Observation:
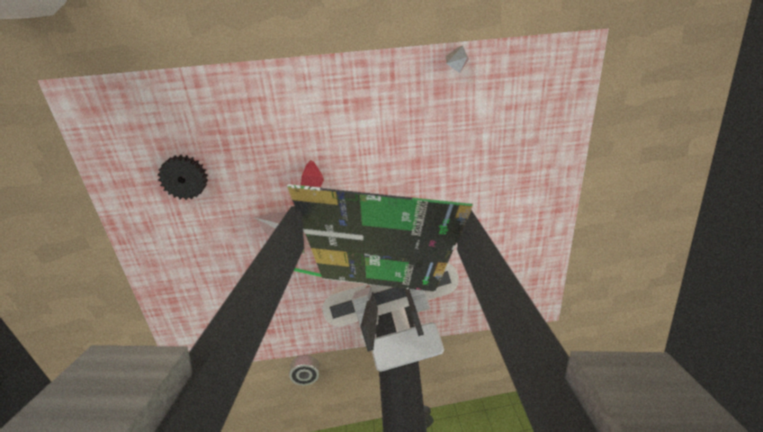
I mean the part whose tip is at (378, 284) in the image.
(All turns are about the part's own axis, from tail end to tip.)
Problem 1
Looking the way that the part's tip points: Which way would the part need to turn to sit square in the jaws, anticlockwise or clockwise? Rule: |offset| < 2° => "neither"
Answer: Anticlockwise
